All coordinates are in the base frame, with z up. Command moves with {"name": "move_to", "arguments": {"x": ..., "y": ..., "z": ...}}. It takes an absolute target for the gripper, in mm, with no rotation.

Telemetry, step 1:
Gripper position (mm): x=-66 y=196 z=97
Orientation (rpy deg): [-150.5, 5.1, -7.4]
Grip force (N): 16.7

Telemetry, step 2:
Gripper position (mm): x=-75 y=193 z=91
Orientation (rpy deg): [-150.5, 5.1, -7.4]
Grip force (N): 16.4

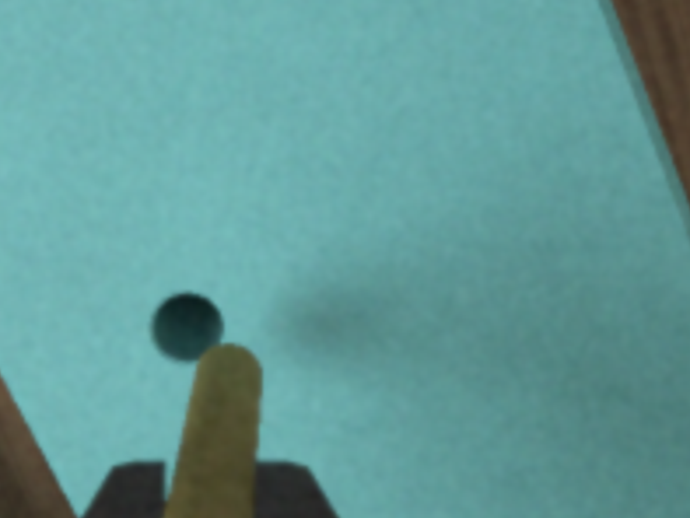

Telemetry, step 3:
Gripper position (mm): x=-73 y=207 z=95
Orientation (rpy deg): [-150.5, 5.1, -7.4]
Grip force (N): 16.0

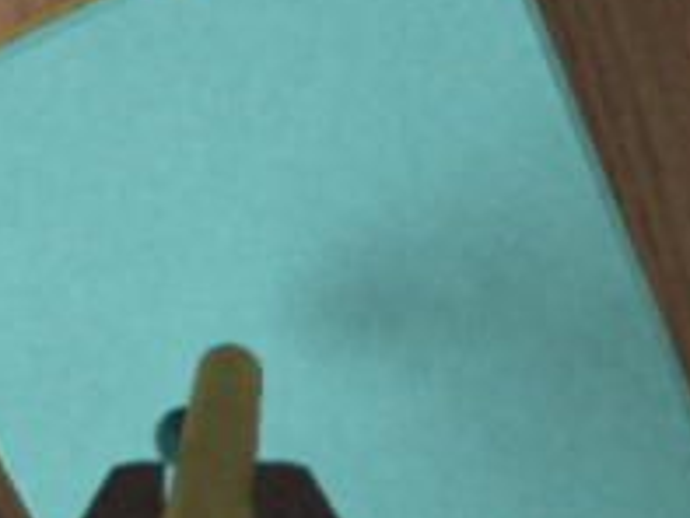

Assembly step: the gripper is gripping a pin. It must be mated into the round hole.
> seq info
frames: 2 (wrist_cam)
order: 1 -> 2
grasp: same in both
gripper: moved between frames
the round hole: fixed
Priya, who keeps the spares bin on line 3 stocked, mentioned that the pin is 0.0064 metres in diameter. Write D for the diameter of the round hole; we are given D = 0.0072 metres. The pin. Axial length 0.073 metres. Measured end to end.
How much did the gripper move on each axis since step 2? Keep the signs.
x=2 y=14 z=4
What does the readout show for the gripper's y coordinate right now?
207 mm
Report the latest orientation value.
[-150.5, 5.1, -7.4]
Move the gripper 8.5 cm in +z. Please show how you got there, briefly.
Now at x=-73 y=207 z=95
Move by x=0 y=0 z=85
x: -73 + 0 = -73
y: 207 + 0 = 207
z: 95 + 85 = 180
Final answer: {"name": "move_to", "arguments": {"x": -73, "y": 207, "z": 180}}
